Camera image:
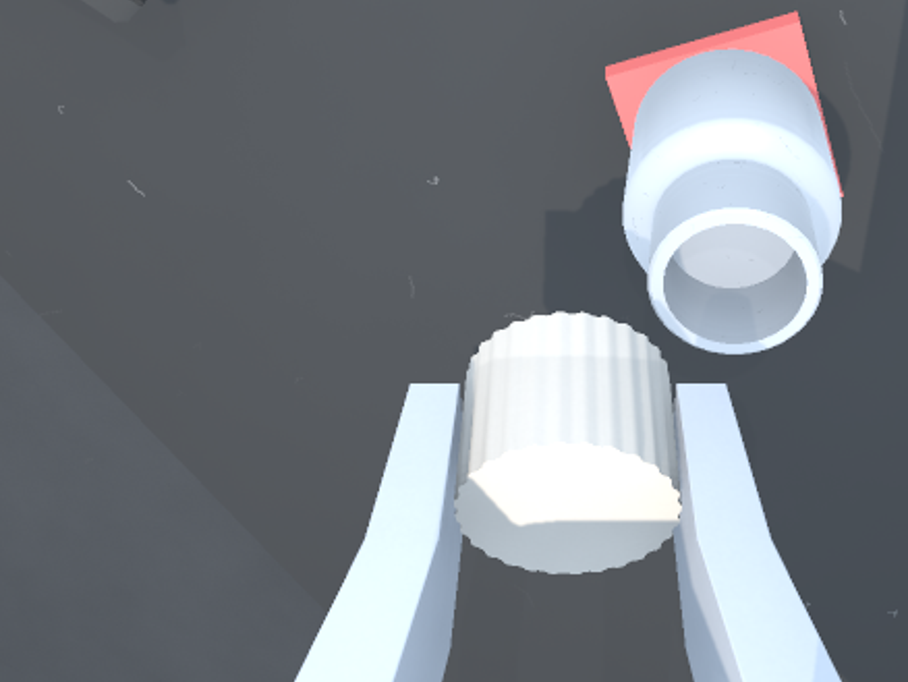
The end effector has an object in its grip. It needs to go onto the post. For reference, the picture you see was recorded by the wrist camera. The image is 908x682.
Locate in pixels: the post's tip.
[734, 285]
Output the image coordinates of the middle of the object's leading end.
[567, 383]
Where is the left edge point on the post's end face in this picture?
[651, 279]
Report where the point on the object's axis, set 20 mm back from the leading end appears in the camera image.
[567, 485]
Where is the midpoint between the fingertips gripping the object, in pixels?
[568, 438]
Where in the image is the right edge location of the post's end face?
[818, 292]
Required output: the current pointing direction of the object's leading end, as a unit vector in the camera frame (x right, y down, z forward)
[0.00, -0.65, 0.76]
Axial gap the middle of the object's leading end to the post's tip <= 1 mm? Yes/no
no
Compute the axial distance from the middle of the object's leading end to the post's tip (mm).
13 mm
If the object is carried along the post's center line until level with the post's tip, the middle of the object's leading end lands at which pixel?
[576, 338]
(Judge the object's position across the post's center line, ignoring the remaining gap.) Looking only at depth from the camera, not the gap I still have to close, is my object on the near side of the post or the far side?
It's on the far side.
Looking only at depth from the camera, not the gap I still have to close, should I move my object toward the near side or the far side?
Toward the near side.
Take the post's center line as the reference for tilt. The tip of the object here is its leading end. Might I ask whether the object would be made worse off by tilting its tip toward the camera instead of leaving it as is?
Yes
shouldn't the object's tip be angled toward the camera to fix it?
no
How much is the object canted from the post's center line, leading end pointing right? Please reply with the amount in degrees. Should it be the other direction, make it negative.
-7
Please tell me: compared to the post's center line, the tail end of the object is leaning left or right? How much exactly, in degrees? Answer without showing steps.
right, 7°
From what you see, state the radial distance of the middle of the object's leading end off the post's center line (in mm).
30 mm
